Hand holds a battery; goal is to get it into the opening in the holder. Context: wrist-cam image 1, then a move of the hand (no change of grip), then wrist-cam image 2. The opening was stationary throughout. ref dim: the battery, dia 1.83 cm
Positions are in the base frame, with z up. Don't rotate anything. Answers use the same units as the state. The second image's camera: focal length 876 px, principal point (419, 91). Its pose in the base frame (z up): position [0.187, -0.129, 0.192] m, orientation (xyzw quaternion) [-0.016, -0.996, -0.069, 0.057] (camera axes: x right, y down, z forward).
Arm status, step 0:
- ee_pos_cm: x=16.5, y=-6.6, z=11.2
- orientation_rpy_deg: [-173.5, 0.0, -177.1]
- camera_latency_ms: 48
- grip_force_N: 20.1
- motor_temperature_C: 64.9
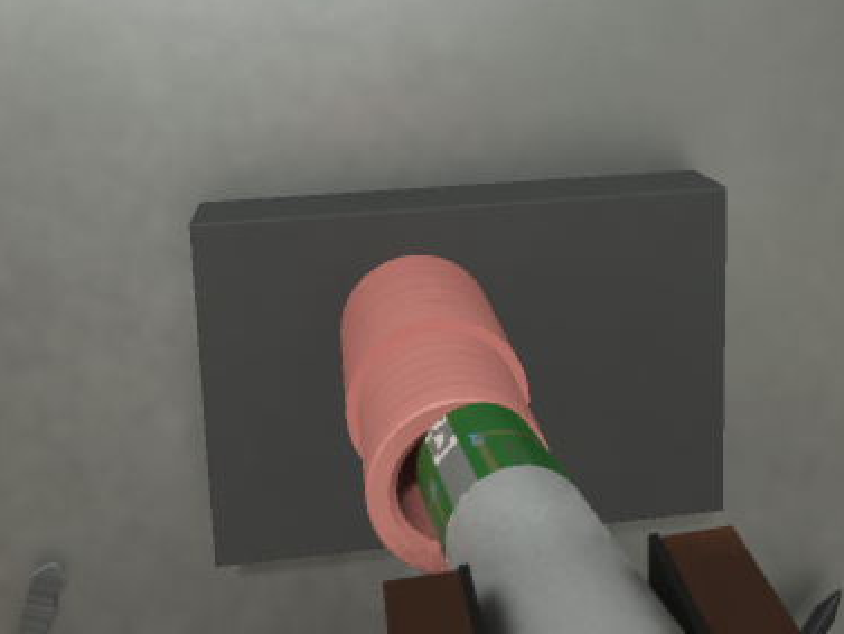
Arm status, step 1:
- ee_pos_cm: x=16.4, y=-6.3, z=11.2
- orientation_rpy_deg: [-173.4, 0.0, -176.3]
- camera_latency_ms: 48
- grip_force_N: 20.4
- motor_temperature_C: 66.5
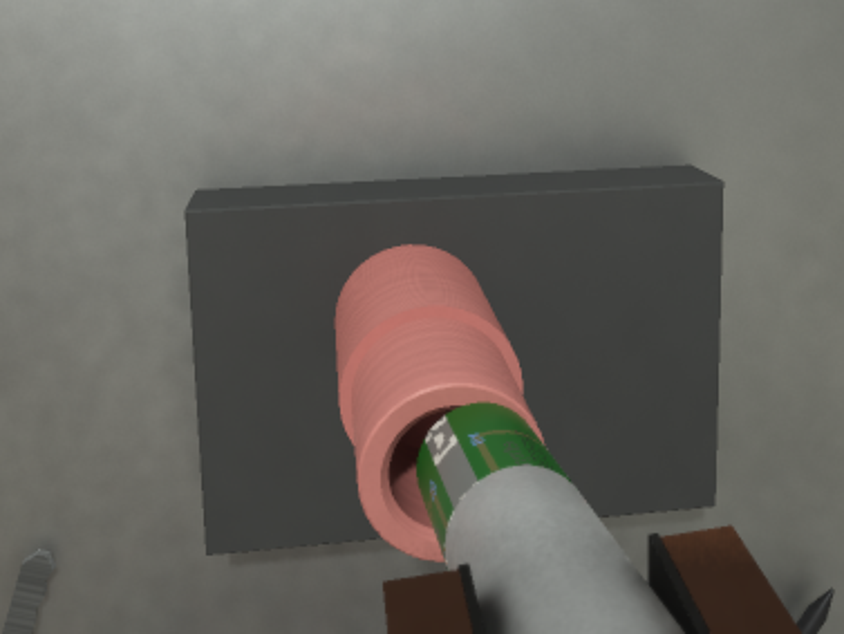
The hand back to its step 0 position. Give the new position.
x=16.5, y=-6.6, z=11.2
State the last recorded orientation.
[-173.4, 0.0, -176.3]
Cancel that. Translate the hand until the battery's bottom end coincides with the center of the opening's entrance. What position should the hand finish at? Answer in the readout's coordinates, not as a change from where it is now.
x=16.7, y=-6.1, z=11.1
